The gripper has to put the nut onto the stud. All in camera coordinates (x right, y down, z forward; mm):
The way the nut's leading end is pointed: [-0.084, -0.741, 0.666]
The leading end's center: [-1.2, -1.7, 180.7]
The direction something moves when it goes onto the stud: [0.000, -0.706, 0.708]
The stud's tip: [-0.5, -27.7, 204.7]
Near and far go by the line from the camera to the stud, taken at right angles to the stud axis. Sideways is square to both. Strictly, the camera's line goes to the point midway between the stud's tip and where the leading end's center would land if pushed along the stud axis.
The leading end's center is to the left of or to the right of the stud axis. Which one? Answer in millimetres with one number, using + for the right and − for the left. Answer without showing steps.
-1

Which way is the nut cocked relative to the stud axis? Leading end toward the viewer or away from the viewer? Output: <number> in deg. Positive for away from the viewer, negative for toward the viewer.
-3

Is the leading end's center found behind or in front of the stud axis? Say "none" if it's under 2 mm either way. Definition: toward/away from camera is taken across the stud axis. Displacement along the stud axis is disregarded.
none
